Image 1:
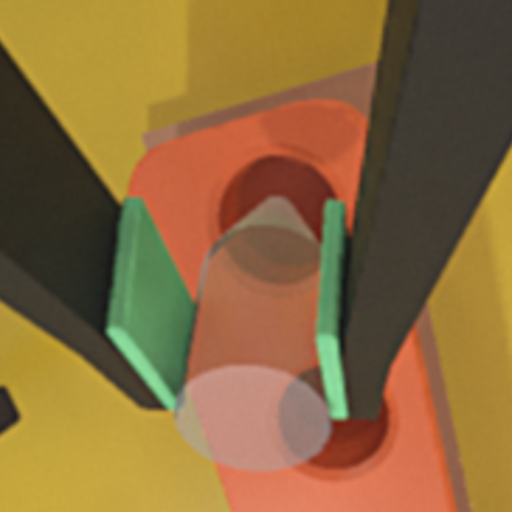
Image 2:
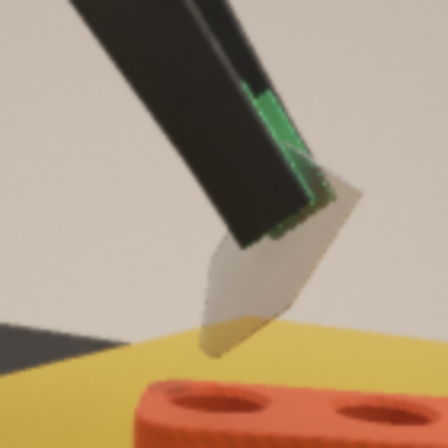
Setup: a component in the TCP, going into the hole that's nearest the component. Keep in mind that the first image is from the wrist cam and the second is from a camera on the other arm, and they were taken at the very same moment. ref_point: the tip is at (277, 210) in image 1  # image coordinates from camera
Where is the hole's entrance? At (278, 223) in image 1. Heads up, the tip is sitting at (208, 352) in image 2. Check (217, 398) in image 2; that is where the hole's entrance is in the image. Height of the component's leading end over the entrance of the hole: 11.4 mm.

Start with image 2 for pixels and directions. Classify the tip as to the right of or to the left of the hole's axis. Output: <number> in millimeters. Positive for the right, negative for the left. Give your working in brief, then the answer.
Tip at (208, 352), hole at (217, 398)
Gap along the axis ≈ 11.4 mm
Pushed straight in, it lands at (205, 395)
Its miss has a component of 12.3 px to the left
Scale that way ≈ 3.86 px/mm
Offset = 12.3 / 3.86 = 3.2 mm
So: -3.2

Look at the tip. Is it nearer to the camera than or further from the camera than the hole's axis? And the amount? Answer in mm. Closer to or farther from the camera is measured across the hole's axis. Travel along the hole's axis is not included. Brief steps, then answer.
Tip at (208, 352), hole at (217, 398)
Gap along the axis ≈ 11.4 mm
Pushed straight in, it lands at (205, 395)
Its miss has a component of 2.1 px further from the camera
Scale that way ≈ 0.91 px/mm
Offset = 2.1 / 0.91 = 2.3 mm
So: further, 2.3 mm

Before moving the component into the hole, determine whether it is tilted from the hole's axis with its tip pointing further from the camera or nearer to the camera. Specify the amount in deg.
further, 6°

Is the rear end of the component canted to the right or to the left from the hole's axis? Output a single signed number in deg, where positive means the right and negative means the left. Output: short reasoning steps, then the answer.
Tip at (208, 352)
50 mm back along its center line: (317, 173)
If it were straight, that would be at (222, 143)
The difference has a component of 96.8 px to the right
At about 4.27 px/mm, that's 96.8 / 4.27 = 22.7 mm
Its rear end leans asin(22.7 / 50) = 27° that way, so its tip points to the left
So: 27
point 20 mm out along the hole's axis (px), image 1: (264, 238)
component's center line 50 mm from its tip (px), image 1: (253, 412)
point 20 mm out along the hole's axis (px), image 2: (223, 320)
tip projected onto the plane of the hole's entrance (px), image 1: (284, 203)
